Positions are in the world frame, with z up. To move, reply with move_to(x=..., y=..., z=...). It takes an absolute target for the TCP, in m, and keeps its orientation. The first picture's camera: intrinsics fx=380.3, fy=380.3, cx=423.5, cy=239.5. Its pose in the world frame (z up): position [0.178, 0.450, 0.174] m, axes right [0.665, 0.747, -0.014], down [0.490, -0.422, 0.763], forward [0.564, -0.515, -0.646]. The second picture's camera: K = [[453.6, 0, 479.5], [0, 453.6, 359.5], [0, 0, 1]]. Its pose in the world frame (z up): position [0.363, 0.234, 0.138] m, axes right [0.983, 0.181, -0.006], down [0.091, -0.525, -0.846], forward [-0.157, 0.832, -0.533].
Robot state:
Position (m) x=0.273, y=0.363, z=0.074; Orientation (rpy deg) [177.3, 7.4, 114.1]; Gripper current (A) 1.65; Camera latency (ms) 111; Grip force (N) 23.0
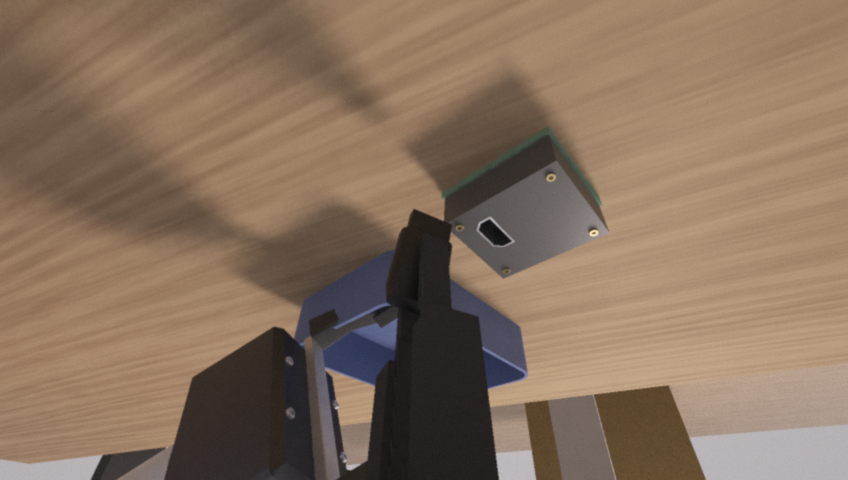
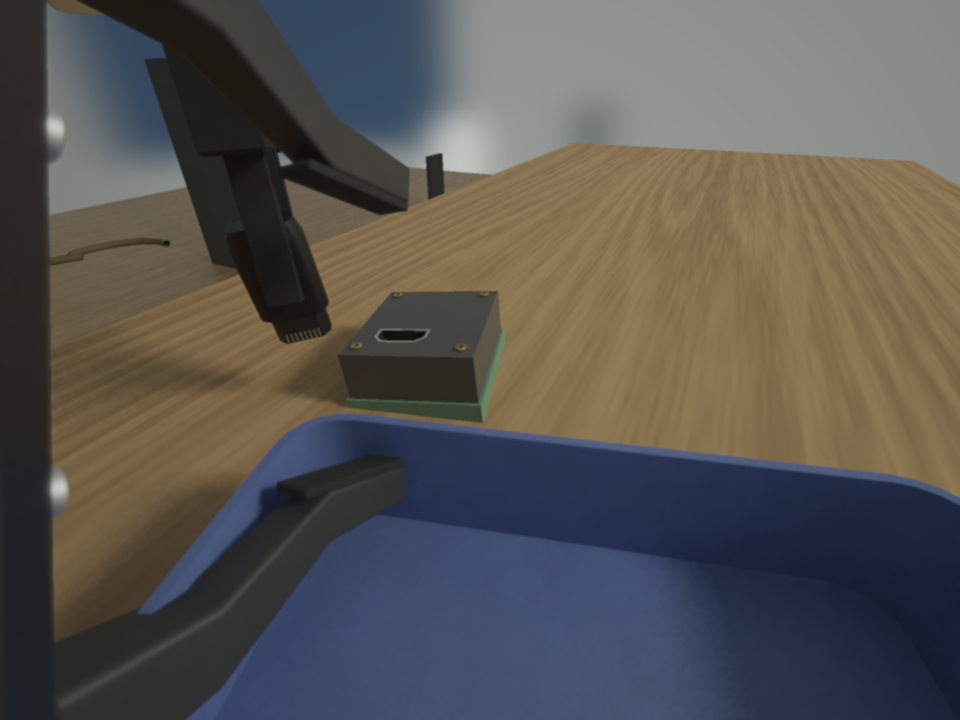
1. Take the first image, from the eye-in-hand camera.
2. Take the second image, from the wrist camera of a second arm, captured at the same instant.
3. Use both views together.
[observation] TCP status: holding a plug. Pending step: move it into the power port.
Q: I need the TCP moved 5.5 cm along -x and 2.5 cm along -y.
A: move_to(x=0.218, y=0.338, z=0.074)
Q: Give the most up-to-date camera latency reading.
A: 111 ms
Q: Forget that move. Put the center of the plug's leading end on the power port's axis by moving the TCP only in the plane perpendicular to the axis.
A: move_to(x=0.304, y=0.377, z=0.077)
